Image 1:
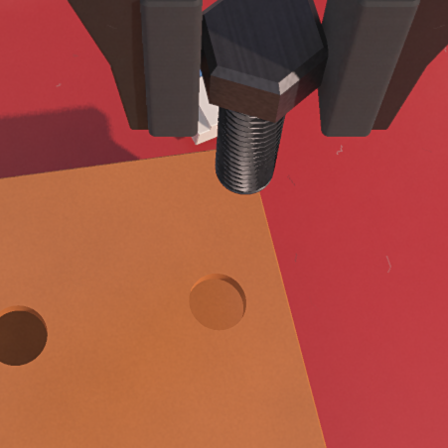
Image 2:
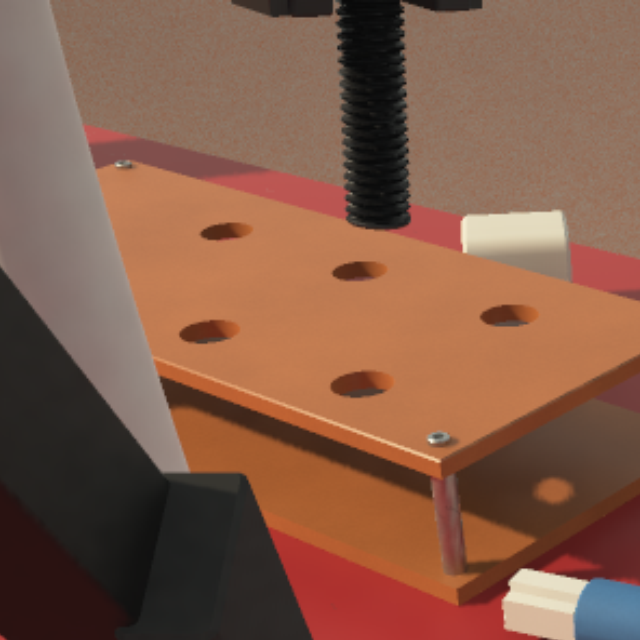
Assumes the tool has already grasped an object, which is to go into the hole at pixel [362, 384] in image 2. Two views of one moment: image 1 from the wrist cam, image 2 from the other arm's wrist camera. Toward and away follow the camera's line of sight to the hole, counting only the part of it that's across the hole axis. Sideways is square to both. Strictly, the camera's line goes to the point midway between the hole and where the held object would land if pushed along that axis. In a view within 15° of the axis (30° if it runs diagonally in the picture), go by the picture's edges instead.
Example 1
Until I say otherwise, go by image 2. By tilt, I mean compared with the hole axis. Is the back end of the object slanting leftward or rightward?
It slants rightward.
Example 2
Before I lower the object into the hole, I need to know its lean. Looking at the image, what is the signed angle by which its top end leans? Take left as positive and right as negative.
-6°
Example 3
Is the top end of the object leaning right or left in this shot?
Right.
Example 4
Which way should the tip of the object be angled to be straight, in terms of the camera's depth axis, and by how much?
Away from the camera, 3°
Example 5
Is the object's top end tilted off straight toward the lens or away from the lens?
Away from the lens, 3 degrees.
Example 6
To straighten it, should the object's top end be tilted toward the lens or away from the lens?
Toward the lens, 3 degrees.
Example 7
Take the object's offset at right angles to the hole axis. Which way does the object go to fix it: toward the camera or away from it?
Away from the camera, 13.6 mm.
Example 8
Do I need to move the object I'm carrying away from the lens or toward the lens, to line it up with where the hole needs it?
I need to move it away from the lens.
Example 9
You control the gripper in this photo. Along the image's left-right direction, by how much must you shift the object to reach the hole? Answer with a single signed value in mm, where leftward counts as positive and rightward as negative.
+7.6 mm
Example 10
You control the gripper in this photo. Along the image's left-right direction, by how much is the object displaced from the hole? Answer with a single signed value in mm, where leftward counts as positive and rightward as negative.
-7.6 mm
